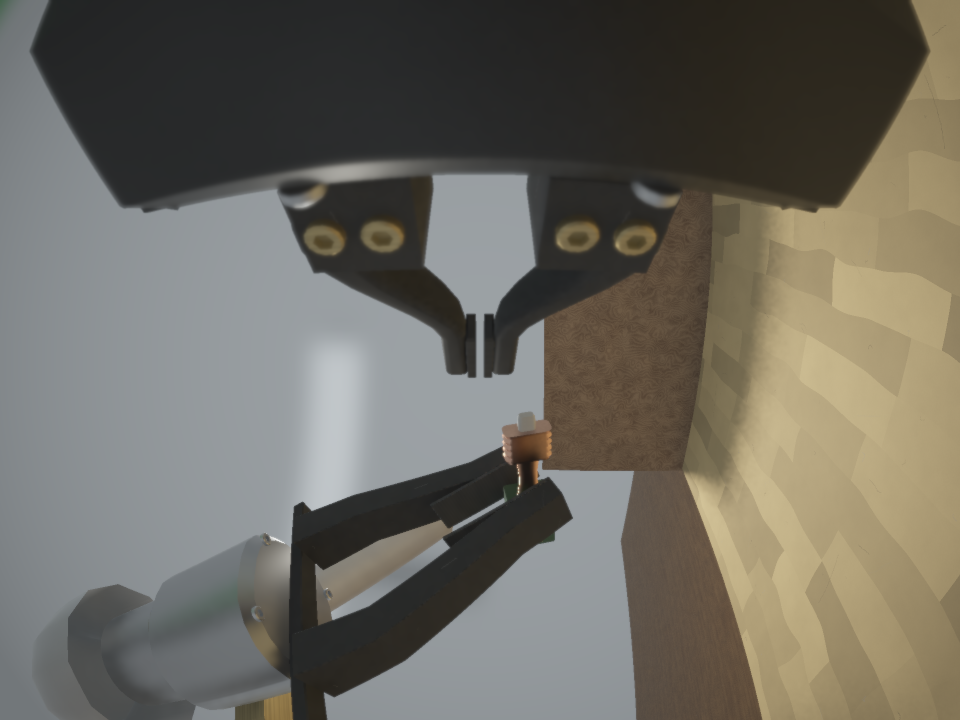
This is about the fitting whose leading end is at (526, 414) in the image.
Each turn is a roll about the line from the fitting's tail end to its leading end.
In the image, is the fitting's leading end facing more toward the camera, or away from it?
toward
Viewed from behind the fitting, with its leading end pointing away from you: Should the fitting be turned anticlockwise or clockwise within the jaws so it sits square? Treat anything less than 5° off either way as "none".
clockwise
